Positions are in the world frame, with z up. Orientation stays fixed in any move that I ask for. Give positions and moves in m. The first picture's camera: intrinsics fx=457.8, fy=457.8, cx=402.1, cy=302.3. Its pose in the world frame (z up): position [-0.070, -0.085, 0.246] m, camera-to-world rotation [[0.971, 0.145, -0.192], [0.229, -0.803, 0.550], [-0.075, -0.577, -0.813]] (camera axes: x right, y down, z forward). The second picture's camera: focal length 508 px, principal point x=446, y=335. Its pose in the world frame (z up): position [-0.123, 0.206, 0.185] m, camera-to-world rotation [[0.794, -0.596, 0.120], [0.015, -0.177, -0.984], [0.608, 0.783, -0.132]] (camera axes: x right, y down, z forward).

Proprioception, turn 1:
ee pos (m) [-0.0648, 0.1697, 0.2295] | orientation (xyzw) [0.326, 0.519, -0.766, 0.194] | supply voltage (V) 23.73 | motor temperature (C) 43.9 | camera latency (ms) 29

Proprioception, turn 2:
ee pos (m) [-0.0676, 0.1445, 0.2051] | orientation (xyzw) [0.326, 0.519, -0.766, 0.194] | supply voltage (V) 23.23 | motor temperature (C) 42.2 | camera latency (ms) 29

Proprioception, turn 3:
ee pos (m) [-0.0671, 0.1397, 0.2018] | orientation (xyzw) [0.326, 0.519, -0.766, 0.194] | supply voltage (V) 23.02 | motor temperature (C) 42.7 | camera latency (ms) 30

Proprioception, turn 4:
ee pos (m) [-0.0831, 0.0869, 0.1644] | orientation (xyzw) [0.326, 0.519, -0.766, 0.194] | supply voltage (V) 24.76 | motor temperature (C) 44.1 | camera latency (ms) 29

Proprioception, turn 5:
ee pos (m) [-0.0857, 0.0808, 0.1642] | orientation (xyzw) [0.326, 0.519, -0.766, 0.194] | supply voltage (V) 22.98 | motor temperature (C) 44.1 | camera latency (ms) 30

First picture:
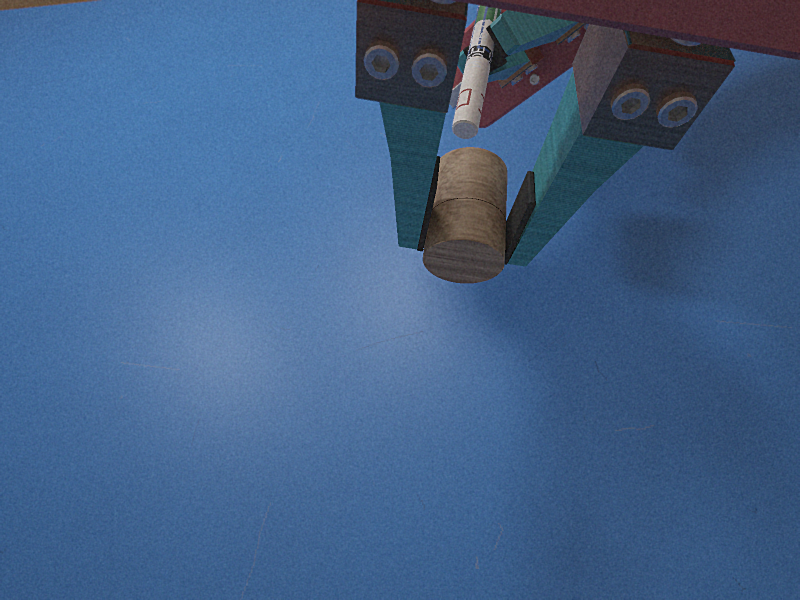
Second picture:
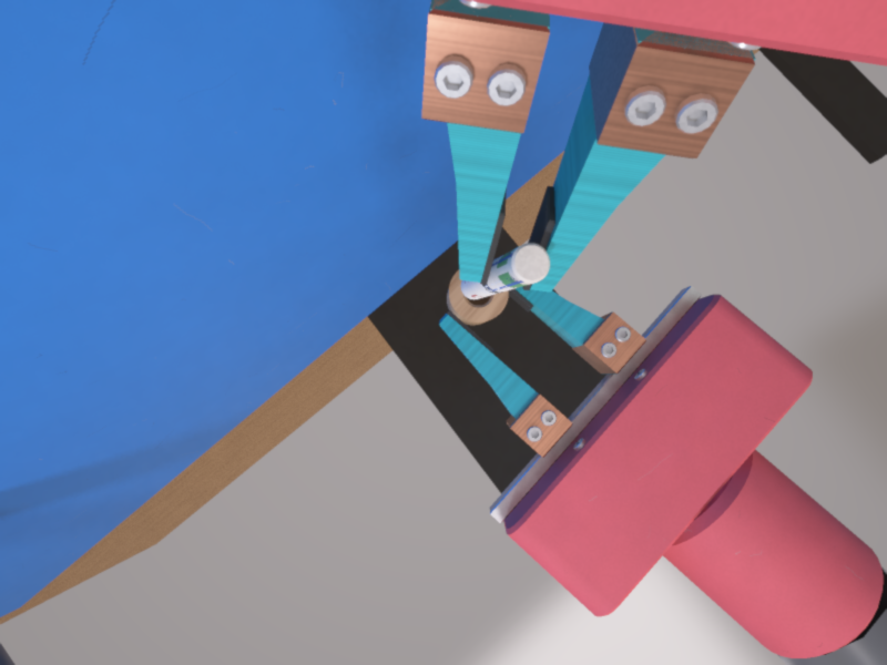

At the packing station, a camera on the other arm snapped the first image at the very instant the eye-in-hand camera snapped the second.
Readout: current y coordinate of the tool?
0.0808

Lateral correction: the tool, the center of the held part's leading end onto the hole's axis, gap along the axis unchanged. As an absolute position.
[-0.0828, 0.0808, 0.1662]
